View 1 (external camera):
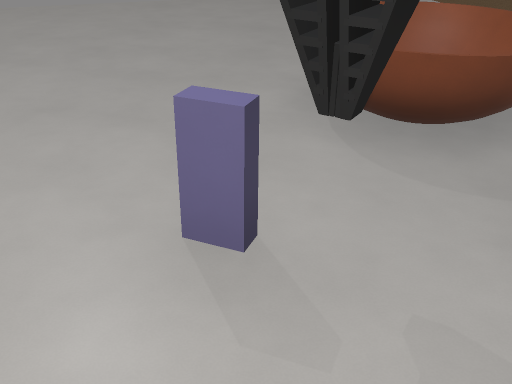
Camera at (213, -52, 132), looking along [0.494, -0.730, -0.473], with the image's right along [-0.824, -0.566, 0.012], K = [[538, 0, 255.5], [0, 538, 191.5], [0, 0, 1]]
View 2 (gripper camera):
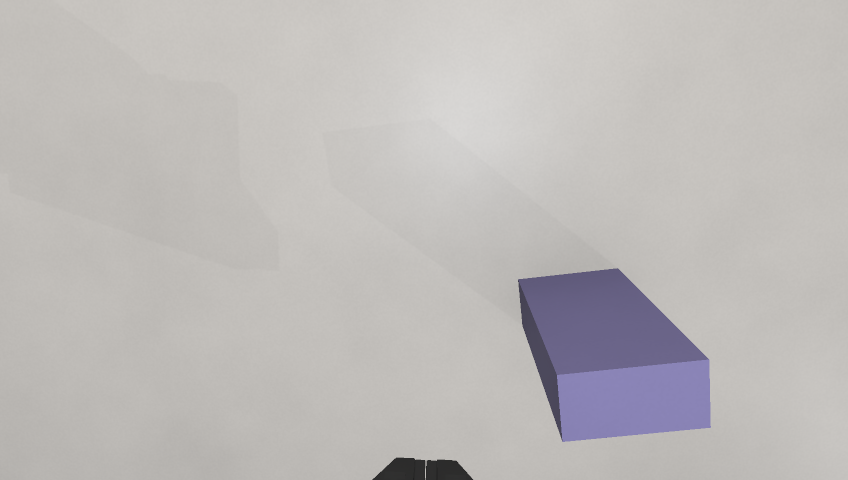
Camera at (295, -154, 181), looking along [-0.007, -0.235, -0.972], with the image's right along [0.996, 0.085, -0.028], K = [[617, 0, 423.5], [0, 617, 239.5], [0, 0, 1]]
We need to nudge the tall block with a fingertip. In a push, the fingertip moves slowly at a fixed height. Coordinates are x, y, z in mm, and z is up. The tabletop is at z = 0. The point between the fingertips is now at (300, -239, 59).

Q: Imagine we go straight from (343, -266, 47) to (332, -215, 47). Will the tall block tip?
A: Yes.
